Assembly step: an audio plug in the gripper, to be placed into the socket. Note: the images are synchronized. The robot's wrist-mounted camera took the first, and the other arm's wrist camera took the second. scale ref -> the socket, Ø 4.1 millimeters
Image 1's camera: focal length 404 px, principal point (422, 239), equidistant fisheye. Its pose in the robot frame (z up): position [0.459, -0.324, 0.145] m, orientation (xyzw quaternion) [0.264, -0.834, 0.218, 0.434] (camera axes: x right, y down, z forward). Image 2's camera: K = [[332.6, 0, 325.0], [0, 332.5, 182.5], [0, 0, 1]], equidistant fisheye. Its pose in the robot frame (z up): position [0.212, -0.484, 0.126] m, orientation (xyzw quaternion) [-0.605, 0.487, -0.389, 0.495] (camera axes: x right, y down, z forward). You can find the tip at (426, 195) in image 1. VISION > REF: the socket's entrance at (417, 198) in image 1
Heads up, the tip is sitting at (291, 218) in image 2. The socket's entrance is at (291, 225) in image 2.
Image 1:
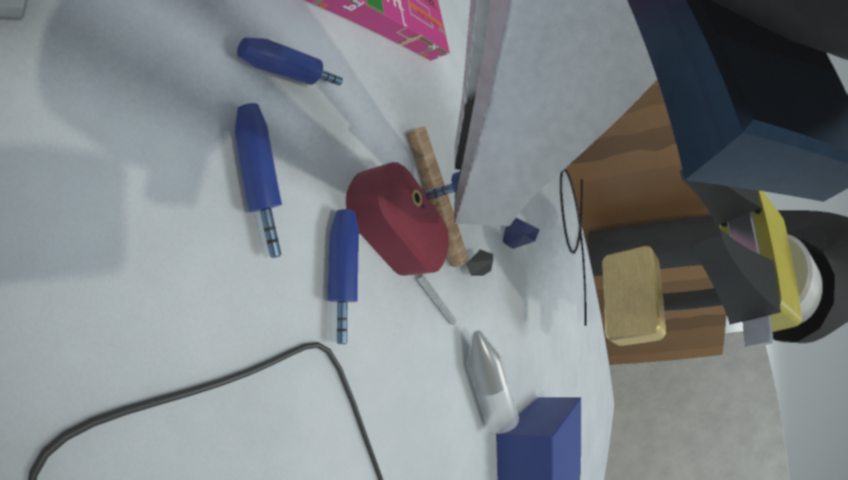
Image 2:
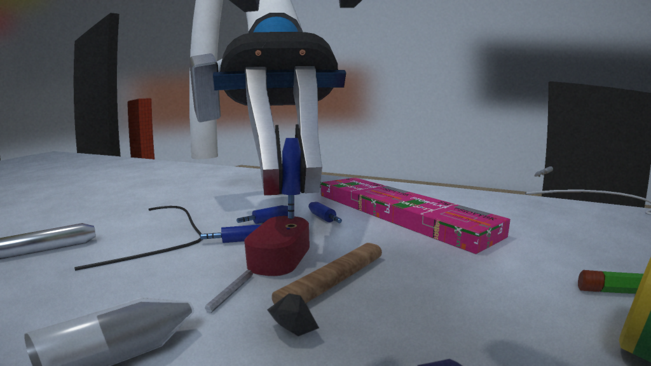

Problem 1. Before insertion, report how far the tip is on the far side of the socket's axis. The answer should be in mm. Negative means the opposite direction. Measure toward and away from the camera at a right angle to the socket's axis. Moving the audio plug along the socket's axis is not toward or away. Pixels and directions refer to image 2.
0
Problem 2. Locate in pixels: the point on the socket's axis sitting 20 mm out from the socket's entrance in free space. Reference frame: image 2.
(289, 190)
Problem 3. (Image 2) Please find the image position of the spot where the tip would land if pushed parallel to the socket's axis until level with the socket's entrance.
(291, 225)
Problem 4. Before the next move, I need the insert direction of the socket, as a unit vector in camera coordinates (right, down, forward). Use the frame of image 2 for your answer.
[0.01, 0.98, 0.21]
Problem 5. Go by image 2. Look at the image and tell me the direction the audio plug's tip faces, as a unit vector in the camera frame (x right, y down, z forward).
[-0.02, 0.99, 0.14]
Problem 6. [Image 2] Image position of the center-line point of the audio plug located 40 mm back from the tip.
(291, 145)
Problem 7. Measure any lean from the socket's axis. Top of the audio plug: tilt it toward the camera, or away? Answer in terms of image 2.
Toward
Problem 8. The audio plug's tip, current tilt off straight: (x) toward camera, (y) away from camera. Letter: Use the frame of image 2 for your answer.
x
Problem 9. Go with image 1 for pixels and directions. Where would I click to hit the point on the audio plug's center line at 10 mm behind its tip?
(449, 188)
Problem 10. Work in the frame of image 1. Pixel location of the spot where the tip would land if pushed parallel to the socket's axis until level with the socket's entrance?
(417, 197)
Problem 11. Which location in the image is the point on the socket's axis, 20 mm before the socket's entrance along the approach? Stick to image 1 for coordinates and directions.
(464, 187)
